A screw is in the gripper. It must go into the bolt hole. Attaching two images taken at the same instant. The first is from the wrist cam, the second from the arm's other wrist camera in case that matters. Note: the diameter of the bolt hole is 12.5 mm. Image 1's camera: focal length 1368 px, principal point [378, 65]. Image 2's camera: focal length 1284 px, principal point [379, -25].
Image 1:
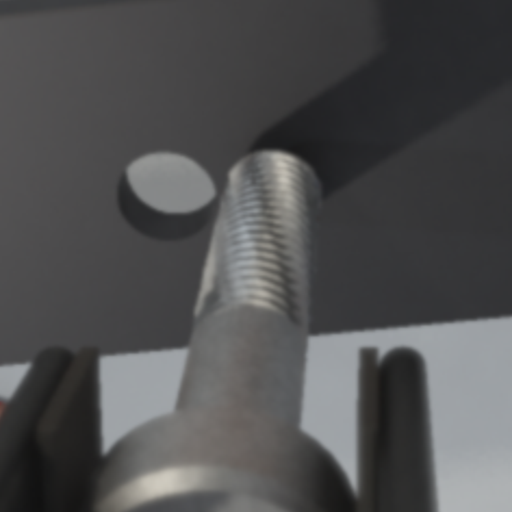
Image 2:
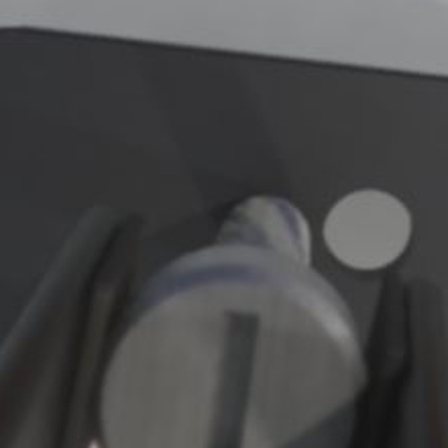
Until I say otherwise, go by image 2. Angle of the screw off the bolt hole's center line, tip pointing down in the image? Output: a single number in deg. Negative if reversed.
0

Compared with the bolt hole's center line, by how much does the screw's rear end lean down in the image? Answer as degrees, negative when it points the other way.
0

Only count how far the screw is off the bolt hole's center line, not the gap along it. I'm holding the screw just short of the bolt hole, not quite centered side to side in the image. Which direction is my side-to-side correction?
Rightward.

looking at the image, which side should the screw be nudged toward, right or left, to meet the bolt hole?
right

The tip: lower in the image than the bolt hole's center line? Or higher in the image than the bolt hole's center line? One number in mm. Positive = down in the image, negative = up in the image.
-0.5

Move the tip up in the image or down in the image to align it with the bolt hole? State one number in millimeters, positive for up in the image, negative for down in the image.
-0.5
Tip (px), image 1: [273, 191]
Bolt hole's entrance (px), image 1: [166, 197]
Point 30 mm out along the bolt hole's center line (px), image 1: [125, 330]
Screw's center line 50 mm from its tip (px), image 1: [232, 451]
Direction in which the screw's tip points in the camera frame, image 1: [0.00, -0.38, 0.93]
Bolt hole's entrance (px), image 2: [368, 235]
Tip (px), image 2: [265, 238]
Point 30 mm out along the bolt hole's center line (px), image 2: [378, 289]
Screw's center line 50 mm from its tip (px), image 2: [242, 345]
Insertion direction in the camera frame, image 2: [-0.05, 0.00, 1.00]
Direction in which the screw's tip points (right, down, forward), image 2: [-0.05, 0.00, 1.00]
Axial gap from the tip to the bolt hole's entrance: 3.7 mm
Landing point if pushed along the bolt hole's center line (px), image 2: [266, 233]
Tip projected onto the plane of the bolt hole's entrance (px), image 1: [275, 178]
